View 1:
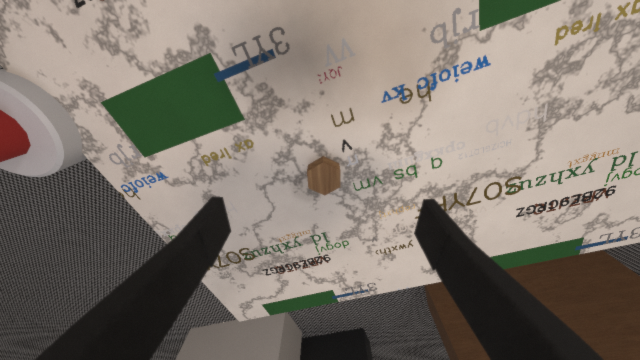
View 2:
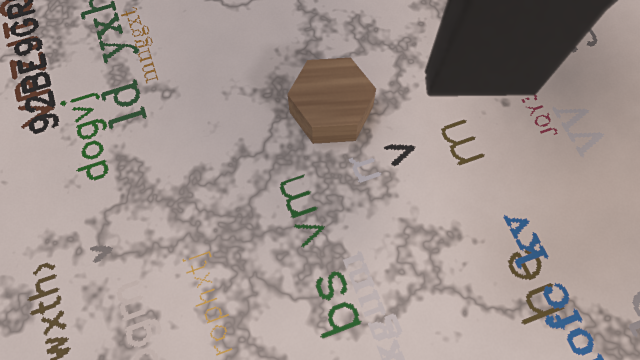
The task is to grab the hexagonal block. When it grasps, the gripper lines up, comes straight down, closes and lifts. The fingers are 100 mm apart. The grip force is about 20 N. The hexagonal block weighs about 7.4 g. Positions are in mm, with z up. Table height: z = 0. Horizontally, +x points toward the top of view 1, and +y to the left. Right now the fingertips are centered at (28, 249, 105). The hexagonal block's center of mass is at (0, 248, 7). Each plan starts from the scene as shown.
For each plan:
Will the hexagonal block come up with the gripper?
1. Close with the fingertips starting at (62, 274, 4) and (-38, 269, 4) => No
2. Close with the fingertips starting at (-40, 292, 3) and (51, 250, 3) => No
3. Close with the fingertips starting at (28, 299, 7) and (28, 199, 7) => No
